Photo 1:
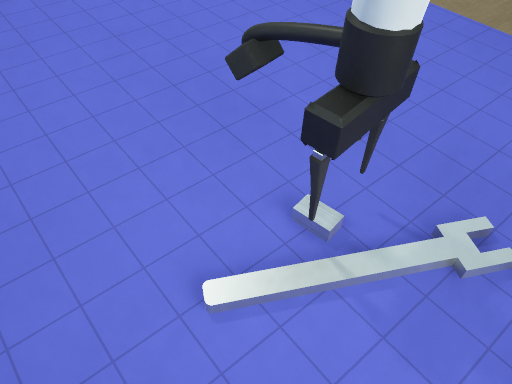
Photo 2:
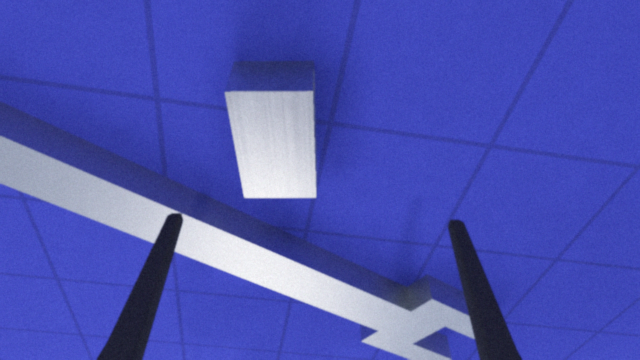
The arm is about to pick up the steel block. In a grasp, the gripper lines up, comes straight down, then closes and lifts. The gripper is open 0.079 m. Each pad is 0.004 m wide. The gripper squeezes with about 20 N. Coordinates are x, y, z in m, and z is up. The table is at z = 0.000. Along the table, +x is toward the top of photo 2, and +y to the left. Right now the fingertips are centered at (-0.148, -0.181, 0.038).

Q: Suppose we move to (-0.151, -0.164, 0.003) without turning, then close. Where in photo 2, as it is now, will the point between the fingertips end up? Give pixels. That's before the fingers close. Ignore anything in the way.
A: (272, 151)

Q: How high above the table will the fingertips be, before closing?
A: 0.003 m

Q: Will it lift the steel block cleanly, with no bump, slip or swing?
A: Yes.

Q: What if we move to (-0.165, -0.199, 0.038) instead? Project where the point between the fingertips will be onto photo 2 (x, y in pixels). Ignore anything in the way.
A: (374, 255)
